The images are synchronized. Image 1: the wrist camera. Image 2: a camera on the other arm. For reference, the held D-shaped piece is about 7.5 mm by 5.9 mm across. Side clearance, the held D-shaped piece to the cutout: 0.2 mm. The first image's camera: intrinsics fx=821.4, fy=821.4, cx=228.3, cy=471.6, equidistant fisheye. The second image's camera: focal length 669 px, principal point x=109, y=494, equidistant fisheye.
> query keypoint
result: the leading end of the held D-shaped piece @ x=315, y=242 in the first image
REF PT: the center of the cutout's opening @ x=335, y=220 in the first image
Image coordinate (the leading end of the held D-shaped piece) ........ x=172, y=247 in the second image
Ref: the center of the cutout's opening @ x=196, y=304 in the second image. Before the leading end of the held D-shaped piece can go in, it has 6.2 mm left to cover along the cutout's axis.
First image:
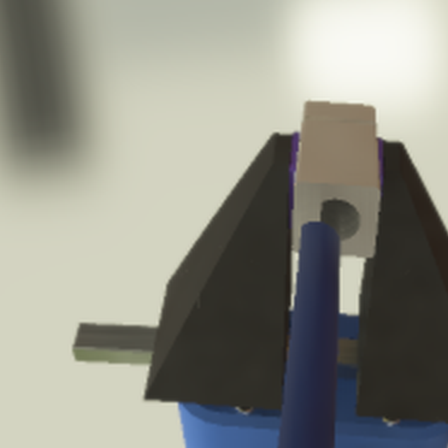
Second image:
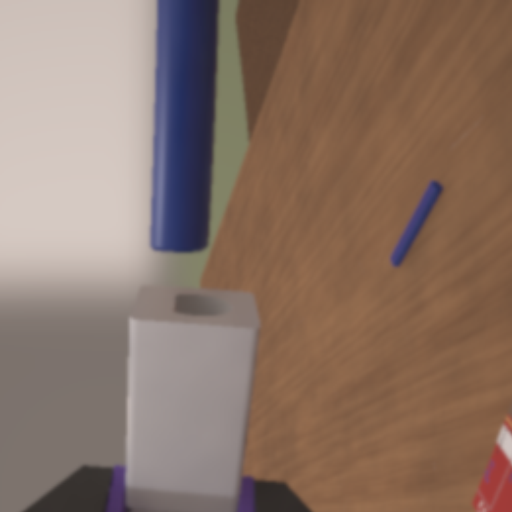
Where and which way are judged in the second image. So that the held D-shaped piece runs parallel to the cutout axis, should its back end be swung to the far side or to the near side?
near side
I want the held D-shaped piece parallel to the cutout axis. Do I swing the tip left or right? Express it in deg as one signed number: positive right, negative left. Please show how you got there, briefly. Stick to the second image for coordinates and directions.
Tip at x=172, y=247
20 mm back along its center line: x=179, y=58
If it were straight, that would be at x=179, y=57
The difference has a component of 0.2 px right
At about 10.23 px/mm, that's 0.2 / 10.23 = 0.0 mm
Its back end leans asin(0.0 / 20) = 0° that way
Answer: 0
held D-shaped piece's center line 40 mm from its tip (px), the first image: x=301, y=418
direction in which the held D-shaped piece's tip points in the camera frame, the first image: [0.12, -0.71, 0.70]
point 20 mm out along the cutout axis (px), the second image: x=206, y=118
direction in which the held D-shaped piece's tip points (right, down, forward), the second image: [-0.02, 0.87, 0.50]
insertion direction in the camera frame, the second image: [-0.01, 0.83, 0.56]
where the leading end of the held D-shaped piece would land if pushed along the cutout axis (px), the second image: x=170, y=303
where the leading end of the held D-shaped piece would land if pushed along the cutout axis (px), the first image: x=317, y=220
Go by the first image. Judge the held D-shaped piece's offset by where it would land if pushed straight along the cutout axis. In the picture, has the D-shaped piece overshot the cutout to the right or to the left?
It has overshot to the left.
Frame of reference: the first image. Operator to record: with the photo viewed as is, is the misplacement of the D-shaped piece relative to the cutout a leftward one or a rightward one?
Leftward
